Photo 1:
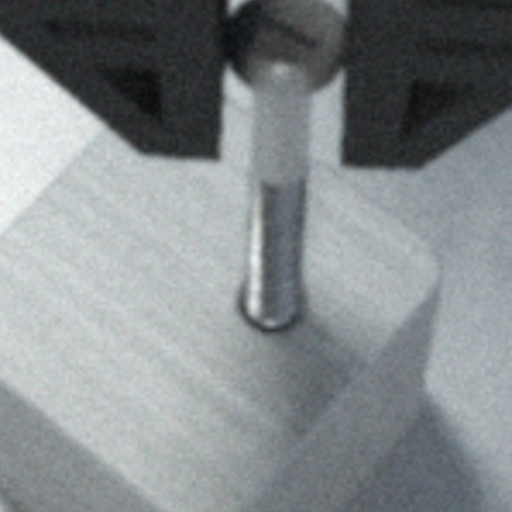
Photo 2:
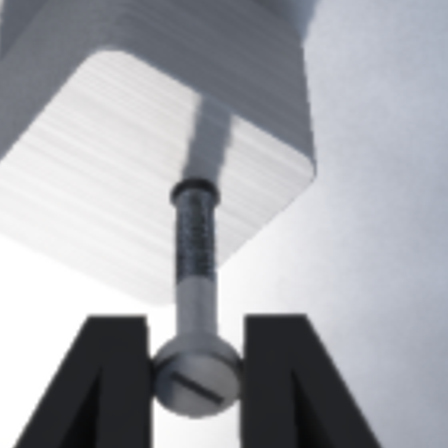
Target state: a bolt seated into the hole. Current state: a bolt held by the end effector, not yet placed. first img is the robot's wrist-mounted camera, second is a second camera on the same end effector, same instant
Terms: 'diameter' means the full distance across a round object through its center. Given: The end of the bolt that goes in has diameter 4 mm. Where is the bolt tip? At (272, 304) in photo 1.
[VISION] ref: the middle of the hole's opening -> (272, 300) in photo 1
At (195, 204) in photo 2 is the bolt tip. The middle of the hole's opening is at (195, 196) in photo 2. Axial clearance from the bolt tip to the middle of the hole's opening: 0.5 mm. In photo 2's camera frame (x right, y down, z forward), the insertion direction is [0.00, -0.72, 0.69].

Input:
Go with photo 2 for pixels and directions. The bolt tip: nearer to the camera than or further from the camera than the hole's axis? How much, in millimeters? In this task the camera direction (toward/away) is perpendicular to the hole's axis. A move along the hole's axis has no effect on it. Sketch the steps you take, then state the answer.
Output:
Photo 2: tip at (195, 204), hole at (195, 196)
Photo 1: tip at (272, 304), hole at (272, 300)
Let g be the gap along the axis, d the offset away from photo 2's camera, and s the offset to the right in photo 2
s ≈ 0.0 mm
In photo 2 it looks 0.8 mm out along the axis: 0.69 g + 0.72 d = 0.8
In photo 1 it looks -0.3 mm out along the axis: 0.45 g - 0.89 d = -0.3
Solving: g = 0.5 mm, d = 0.6 mm
Final answer: 0.6 mm further

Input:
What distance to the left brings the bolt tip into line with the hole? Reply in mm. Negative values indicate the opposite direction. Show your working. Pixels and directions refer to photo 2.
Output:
Tip at (195, 204), hole at (195, 196)
Gap along the axis ≈ 0.5 mm
Pushed straight in, it lands at (195, 200)
Its miss has a component of 0.1 px to the left
Scale that way ≈ 9.95 px/mm
Offset = 0.1 / 9.95 = 0.0 mm
Final answer: 0.0

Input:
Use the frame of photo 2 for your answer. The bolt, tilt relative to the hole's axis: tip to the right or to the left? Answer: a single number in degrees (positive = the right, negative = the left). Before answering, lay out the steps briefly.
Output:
Tip at (195, 204)
20 mm back along its center line: (196, 328)
If it were straight, that would be at (194, 361)
The difference has a component of 1.2 px to the right
At about 11.41 px/mm, that's 1.2 / 11.41 = 0.1 mm
Its tail end leans asin(0.1 / 20) = 0° that way
Final answer: 0

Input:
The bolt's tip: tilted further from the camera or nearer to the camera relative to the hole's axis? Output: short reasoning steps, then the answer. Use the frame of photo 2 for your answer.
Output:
If it were straight, the bolt would be seen about 44° from end-on
It's seen about 32° from end-on
Its tail end leans 44 - 32 = 12° nearer to the camera, so its tip points further from the camera
Final answer: Further

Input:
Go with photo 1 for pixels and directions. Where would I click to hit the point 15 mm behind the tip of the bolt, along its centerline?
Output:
(279, 162)

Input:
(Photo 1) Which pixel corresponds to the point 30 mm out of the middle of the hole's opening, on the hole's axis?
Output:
(282, 75)

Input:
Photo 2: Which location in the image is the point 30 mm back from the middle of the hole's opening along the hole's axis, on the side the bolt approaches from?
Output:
(194, 446)

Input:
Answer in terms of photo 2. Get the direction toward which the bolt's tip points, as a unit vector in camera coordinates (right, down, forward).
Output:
[-0.01, -0.56, 0.83]

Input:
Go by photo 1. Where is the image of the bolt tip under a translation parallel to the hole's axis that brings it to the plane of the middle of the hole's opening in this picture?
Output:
(272, 307)

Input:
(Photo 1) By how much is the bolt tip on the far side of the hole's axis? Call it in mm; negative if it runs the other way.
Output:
-0.6

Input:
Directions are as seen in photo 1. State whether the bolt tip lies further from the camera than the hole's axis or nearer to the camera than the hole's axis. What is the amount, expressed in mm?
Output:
0.6 mm nearer

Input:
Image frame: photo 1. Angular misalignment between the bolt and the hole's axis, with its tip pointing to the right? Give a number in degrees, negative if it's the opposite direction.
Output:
0
